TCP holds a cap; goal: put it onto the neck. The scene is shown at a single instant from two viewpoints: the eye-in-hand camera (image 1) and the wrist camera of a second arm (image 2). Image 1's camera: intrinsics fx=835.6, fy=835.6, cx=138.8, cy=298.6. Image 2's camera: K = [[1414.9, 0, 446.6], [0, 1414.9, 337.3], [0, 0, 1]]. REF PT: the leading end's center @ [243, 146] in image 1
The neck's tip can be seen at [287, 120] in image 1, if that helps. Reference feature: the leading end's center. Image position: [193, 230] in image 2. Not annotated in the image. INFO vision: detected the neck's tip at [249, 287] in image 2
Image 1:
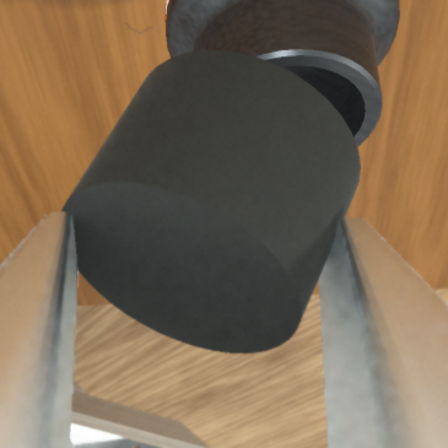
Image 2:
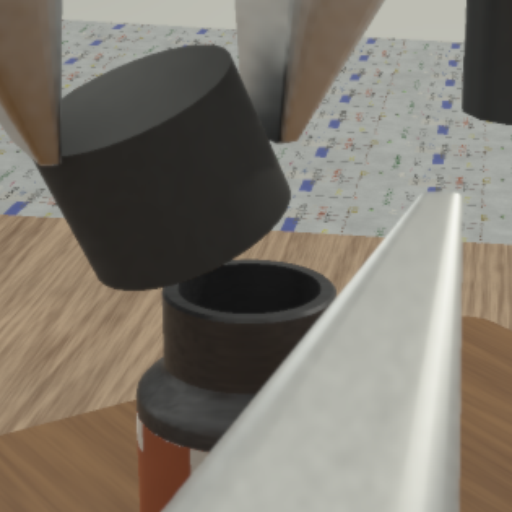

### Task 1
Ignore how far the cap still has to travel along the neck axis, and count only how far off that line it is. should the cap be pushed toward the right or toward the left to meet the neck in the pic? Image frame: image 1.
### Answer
toward the right
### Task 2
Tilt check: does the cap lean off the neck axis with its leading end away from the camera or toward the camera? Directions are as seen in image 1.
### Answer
Away
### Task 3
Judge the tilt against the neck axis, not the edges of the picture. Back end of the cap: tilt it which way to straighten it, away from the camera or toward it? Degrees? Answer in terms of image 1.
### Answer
Away from the camera, 7°
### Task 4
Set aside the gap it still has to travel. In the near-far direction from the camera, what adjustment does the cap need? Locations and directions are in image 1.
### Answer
Move it farther from the camera.
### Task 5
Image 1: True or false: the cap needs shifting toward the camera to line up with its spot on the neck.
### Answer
False
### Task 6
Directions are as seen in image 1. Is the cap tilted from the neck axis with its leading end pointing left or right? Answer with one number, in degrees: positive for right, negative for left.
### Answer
+23
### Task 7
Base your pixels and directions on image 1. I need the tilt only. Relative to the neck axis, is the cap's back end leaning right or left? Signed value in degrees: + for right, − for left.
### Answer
-23
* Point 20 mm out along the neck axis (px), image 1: [295, 216]
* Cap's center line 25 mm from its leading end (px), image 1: [181, 263]
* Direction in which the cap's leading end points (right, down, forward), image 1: [0.42, -0.78, 0.47]
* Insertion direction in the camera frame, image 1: [0.02, -0.88, 0.47]
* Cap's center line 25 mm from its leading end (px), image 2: [133, 109]
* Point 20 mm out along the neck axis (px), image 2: [249, 183]
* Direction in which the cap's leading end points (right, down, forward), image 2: [0.32, 0.79, 0.52]
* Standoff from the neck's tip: 10 mm
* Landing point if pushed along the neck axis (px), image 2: [194, 284]
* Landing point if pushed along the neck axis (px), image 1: [241, 96]
